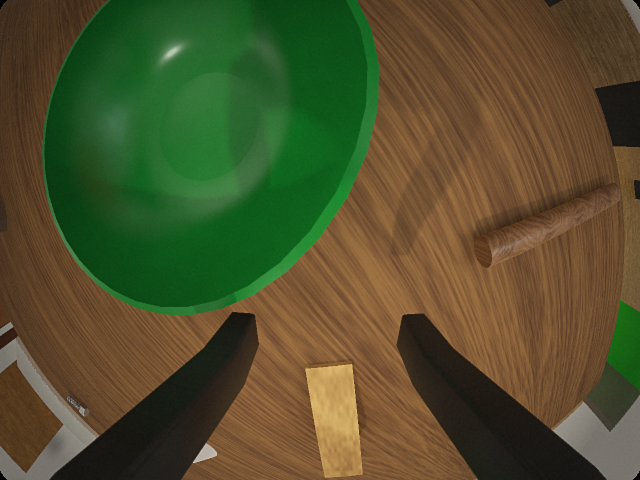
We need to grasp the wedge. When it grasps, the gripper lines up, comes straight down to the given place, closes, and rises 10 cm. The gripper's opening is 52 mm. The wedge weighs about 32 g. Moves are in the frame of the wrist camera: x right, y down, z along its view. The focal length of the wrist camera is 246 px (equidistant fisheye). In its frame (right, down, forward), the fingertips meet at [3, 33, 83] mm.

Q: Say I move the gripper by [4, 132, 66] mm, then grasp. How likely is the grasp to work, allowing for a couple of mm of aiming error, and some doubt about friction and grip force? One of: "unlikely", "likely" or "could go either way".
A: likely

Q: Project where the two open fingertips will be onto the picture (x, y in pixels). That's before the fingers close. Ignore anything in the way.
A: [296, 444] and [361, 443]

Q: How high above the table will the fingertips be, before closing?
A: 7 mm

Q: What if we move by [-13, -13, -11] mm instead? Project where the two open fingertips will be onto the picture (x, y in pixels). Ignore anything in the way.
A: [209, 301] and [373, 307]

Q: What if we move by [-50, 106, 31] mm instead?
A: [213, 445] and [288, 457]
